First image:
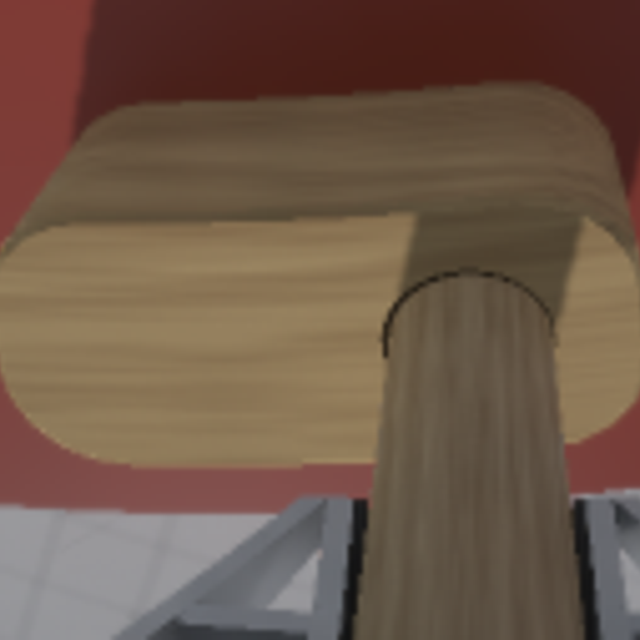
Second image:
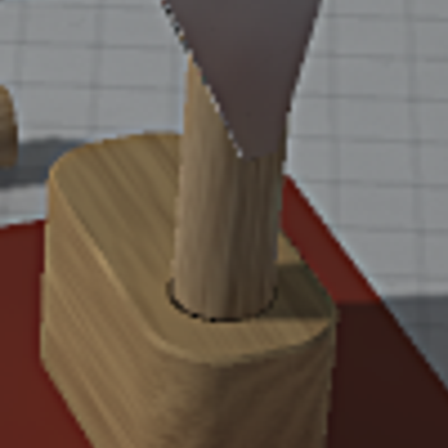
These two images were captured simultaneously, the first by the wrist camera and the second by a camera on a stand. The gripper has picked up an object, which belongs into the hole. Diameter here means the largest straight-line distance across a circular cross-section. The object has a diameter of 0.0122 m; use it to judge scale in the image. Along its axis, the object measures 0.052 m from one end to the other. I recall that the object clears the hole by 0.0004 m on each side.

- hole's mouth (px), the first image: [468, 341]
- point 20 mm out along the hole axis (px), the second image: [232, 151]
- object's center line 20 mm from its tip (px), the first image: [470, 474]
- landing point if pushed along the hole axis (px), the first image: [471, 340]

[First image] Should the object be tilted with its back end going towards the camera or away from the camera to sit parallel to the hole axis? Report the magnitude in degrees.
0°
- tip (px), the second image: [222, 291]
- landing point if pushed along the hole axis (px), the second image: [222, 292]
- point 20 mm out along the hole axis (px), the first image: [468, 474]
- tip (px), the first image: [471, 341]
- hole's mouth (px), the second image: [221, 291]

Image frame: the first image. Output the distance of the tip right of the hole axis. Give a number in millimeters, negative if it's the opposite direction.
0
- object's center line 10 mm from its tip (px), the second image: [228, 221]

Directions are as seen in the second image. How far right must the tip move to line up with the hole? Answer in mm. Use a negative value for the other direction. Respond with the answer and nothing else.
0

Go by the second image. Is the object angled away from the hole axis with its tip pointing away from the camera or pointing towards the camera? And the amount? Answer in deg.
0°
